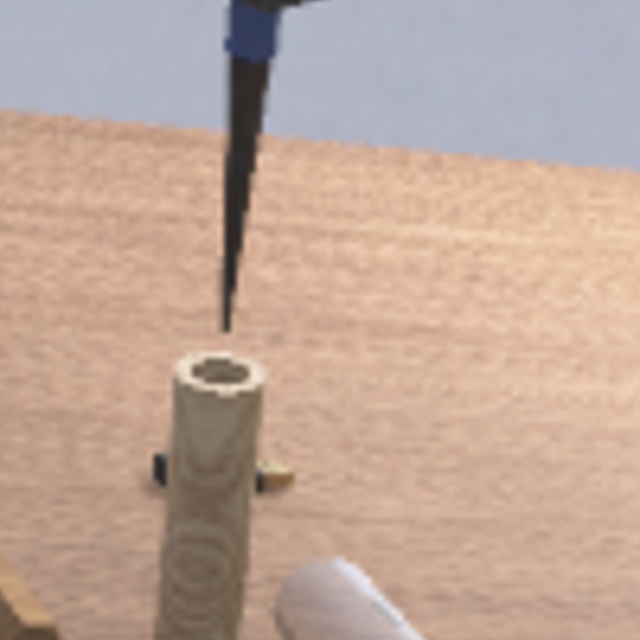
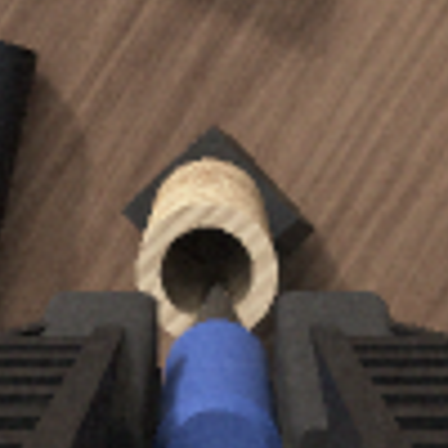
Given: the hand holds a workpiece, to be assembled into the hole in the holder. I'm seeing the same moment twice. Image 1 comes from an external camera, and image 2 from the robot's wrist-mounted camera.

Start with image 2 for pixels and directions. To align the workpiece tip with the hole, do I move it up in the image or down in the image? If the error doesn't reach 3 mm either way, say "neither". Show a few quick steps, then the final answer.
Tip at x=217, y=291, hole at x=207, y=273
Gap along the axis ≈ 8.5 mm
Pushed straight in, it lands at x=217, y=281
Its miss has a component of 7.9 px down in the image
Scale that way ≈ 8.72 px/mm
Offset = 7.9 / 8.72 = 0.9 mm
Answer: neither

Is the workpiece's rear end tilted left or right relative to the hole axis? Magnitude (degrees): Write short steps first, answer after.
Tip at x=217, y=291
50 mm back along its center line: x=217, y=368
If it were straight, that would be at x=218, y=374
The difference has a component of 0.5 px left
At about 11.71 px/mm, that's 0.5 / 11.71 = 0.0 mm
Its rear end leans asin(0.0 / 50) = 0° that way
Answer: 0°

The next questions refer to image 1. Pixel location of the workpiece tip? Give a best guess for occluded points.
x=224, y=332

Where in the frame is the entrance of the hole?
x=220, y=372

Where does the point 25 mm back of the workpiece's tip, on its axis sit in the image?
x=236, y=200

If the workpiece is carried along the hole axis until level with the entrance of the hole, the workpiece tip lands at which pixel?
x=220, y=375
